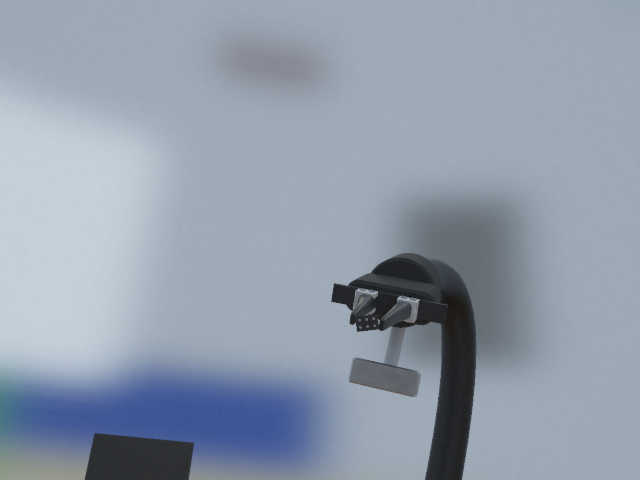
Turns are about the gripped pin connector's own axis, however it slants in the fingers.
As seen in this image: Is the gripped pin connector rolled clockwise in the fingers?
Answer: No

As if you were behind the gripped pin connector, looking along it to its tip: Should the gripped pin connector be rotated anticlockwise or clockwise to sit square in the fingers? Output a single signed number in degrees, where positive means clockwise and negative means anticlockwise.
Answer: -18

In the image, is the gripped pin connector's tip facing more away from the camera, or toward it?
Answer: Toward

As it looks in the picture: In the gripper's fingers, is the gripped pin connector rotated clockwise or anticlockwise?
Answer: Anticlockwise
